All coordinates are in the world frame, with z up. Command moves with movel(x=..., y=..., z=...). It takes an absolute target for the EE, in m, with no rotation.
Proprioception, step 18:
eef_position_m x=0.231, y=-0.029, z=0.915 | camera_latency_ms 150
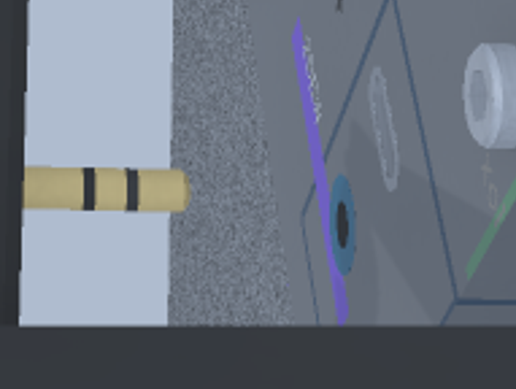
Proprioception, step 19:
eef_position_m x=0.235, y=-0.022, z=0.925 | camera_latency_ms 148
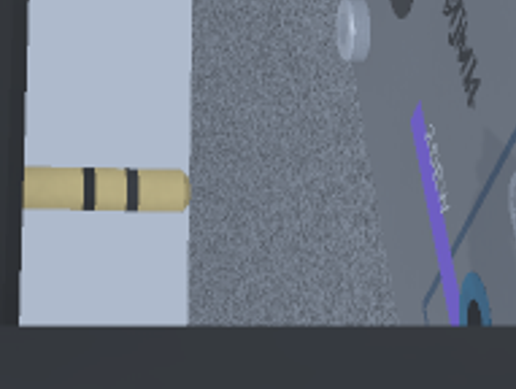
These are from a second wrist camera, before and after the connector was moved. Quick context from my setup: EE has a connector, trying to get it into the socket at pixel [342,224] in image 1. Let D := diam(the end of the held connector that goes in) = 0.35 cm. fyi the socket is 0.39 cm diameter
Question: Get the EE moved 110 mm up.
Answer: movel(x=0.235, y=-0.022, z=1.035)
